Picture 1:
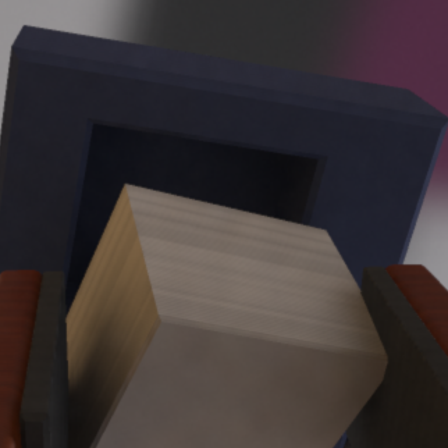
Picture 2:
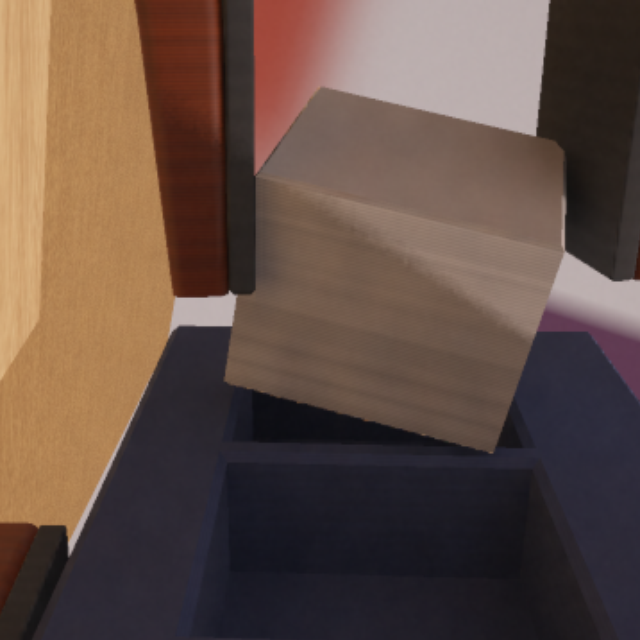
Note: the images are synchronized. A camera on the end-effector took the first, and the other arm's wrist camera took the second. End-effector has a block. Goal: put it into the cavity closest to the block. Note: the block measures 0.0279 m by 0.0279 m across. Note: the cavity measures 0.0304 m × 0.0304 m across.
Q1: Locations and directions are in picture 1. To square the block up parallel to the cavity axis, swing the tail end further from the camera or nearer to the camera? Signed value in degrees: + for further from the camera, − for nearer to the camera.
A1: -15
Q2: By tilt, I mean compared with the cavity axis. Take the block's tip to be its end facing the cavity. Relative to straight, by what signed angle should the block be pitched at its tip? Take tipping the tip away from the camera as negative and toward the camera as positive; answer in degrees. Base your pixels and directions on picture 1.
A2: -15°
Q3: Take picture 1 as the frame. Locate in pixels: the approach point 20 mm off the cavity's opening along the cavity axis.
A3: (201, 323)
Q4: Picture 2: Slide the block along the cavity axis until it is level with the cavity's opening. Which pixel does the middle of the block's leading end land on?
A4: (375, 398)
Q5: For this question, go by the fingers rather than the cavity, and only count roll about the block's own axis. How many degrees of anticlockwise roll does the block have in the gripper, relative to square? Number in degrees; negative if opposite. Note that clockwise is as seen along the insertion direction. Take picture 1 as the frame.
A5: -21
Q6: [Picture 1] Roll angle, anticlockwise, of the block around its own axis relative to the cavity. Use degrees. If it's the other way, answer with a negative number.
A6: -10
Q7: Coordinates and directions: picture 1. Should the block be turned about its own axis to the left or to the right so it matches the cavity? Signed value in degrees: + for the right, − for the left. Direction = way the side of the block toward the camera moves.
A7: -10
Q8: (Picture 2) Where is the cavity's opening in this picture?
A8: (372, 387)
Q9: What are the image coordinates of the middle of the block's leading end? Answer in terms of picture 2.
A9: (377, 352)
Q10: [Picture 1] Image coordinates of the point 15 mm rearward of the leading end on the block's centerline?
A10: (212, 375)
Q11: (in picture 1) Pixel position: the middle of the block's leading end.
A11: (185, 288)
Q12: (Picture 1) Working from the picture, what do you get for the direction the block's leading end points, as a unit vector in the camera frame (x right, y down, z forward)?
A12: [-0.14, -0.55, 0.83]
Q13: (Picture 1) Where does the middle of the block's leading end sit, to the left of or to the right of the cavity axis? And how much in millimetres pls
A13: left, 1.0 mm
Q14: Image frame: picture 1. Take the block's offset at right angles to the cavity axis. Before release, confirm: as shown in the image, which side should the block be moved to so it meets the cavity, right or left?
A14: Right
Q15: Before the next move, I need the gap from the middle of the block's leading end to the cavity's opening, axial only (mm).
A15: 5.5 mm
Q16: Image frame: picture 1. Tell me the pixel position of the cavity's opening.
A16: (185, 247)
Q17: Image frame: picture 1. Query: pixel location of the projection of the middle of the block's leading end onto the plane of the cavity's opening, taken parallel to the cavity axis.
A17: (181, 269)
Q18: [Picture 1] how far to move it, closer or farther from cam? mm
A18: closer, 3.3 mm
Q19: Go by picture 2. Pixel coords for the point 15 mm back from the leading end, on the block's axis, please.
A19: (408, 229)
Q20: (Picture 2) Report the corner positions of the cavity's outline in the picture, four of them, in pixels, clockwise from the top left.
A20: (251, 343), (485, 347), (526, 444), (230, 438)
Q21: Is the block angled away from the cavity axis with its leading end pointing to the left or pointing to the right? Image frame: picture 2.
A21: left
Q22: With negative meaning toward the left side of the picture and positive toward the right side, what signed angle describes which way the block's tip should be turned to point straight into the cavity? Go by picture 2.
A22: +10°
